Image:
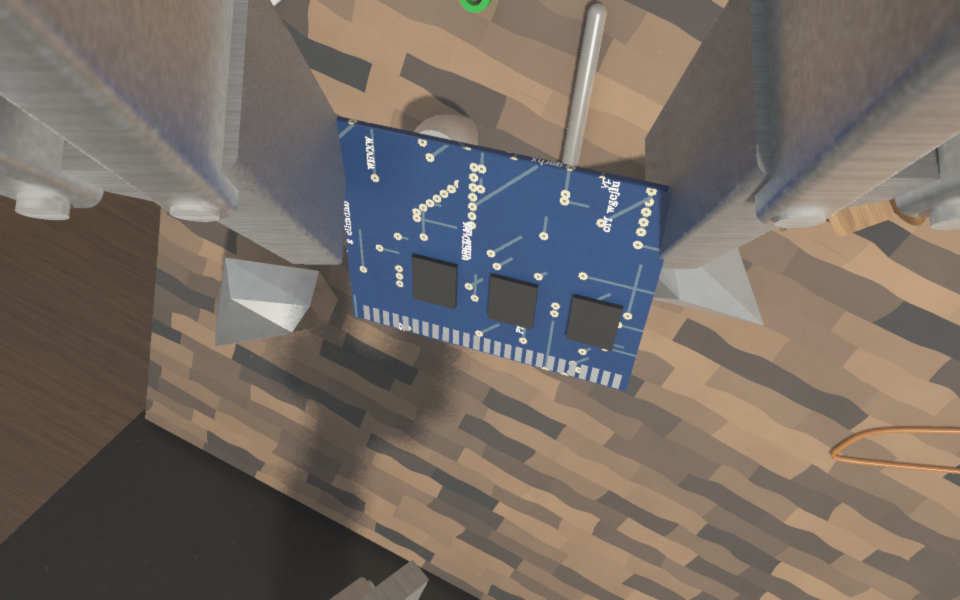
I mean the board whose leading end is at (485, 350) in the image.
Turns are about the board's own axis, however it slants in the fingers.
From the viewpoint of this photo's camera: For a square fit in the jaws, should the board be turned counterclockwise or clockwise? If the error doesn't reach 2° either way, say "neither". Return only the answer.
counterclockwise

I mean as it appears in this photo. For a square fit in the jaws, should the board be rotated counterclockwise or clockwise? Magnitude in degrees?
counterclockwise, 17°
